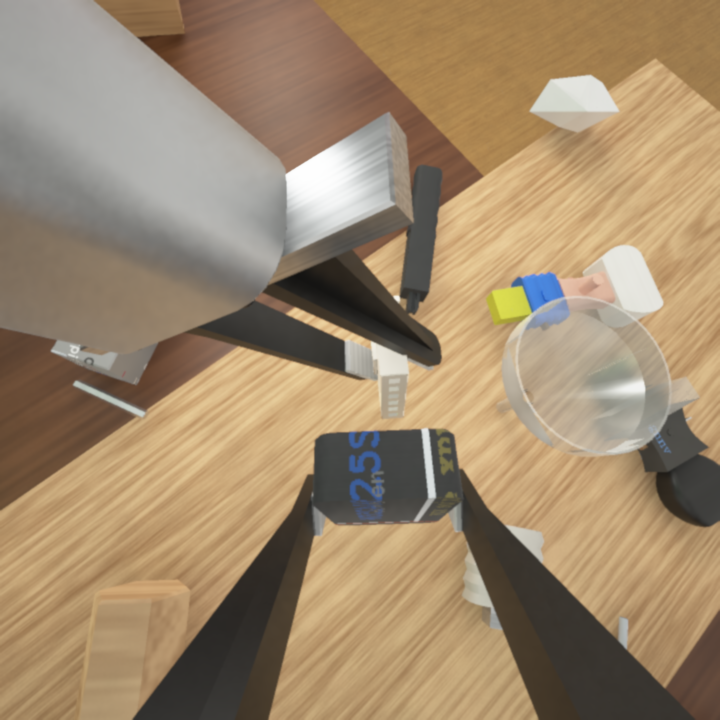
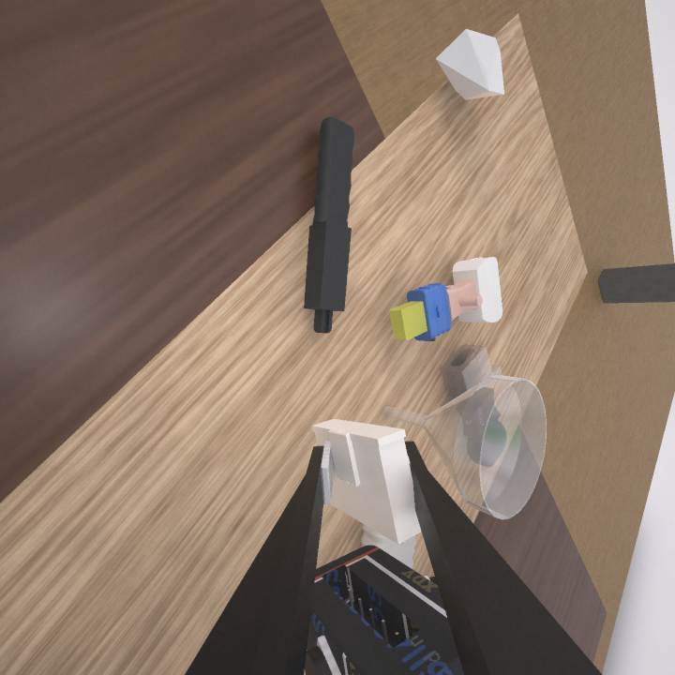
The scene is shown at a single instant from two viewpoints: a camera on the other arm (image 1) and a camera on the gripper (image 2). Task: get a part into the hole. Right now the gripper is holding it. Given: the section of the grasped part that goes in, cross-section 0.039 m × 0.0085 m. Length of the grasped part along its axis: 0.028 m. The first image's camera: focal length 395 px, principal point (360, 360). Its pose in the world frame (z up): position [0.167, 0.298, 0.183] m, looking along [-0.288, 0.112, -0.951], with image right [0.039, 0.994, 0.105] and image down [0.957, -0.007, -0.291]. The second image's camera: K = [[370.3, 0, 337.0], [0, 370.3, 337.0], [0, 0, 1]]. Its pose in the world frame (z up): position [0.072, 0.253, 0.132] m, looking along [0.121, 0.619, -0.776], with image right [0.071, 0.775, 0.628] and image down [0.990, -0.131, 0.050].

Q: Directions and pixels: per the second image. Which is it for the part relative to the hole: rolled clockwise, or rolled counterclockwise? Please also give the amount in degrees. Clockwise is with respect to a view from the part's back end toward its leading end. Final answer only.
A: 0°
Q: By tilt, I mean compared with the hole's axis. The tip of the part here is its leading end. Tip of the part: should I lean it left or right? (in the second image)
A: Left.
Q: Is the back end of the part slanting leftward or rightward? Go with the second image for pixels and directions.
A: It slants leftward.
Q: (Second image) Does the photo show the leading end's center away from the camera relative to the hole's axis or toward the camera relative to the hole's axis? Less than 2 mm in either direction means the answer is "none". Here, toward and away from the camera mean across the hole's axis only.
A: away
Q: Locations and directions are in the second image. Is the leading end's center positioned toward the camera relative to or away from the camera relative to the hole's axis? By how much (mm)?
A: 4.7 mm away
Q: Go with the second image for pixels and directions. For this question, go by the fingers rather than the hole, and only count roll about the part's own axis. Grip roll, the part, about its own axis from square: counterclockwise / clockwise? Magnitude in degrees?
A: 32° counterclockwise
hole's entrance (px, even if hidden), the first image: (374, 461)
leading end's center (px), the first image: (393, 399)
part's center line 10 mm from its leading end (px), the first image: (390, 373)
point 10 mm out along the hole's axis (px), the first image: (373, 430)
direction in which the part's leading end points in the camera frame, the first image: [0.07, 0.88, -0.47]
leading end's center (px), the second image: (370, 516)
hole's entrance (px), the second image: (364, 598)
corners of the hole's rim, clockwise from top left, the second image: (320, 575), (343, 564), (421, 629), (393, 648)
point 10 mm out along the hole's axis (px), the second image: (358, 564)
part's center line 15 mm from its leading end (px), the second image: (360, 468)
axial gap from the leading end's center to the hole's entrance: 20.9 mm
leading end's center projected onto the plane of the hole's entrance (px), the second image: (381, 585)
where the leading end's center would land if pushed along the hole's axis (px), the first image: (397, 461)
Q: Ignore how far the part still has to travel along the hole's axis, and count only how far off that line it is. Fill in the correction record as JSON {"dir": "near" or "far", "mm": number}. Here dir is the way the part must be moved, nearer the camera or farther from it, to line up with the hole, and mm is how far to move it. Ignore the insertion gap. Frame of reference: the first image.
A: {"dir": "near", "mm": 1.5}
